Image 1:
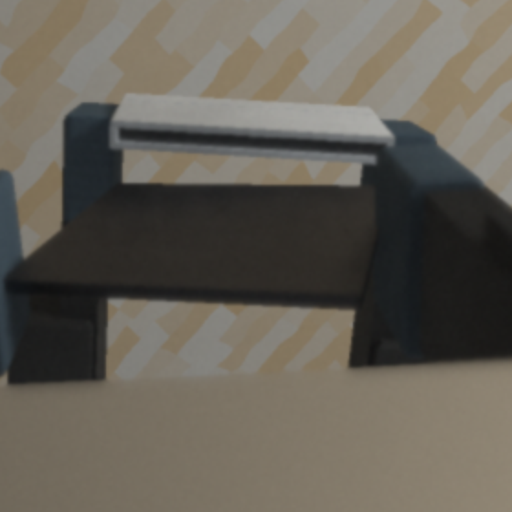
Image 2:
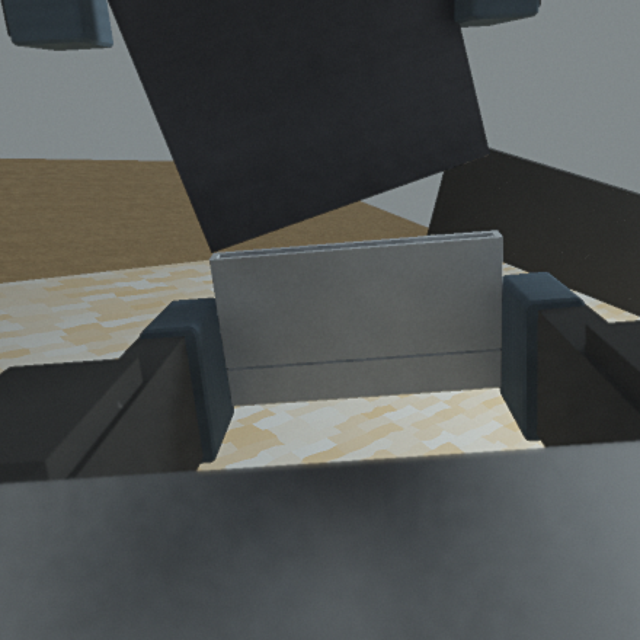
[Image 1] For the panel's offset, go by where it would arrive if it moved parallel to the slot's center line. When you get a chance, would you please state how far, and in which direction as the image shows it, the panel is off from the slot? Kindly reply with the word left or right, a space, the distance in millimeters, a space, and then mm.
left 0.6 mm
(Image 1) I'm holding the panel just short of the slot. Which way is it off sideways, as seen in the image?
Left.
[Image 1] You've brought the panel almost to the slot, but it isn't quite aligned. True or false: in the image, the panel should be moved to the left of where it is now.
False
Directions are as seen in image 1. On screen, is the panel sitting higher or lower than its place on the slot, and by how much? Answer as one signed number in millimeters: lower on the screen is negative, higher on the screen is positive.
-6.8 mm
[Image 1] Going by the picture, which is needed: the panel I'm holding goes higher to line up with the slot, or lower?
higher
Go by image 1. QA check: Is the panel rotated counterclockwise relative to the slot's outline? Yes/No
Yes
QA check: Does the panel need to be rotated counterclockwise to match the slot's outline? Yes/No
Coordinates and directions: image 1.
No
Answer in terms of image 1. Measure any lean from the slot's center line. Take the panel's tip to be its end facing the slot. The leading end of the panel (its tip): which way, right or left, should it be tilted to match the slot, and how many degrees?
Left, 13.4°
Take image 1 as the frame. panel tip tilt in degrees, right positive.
13.4
